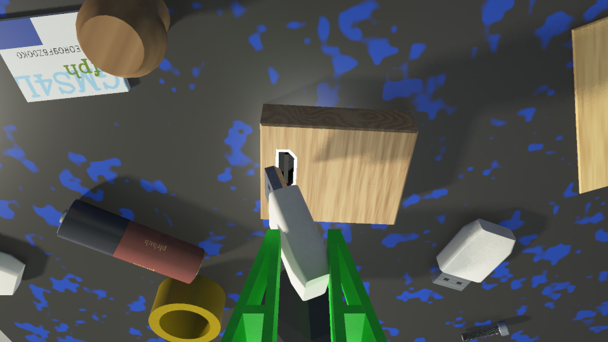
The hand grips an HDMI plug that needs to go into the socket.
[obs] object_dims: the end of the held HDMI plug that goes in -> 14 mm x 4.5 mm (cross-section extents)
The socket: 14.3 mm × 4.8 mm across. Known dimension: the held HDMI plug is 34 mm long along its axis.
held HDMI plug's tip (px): (271, 179)
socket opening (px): (286, 170)
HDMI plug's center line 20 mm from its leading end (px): (296, 239)
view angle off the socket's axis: 37°
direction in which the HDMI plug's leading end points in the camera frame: [-0.36, -0.79, 0.50]
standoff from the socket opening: 0.0094 m
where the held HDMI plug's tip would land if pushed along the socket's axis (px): (273, 159)
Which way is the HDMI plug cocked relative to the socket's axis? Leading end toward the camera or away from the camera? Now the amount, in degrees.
18° toward
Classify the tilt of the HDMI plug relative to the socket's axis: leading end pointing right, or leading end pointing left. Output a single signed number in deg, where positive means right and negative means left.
-23
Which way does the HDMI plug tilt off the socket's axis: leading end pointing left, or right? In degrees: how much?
23° left
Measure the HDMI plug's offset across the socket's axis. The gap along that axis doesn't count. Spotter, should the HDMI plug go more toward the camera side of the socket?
No
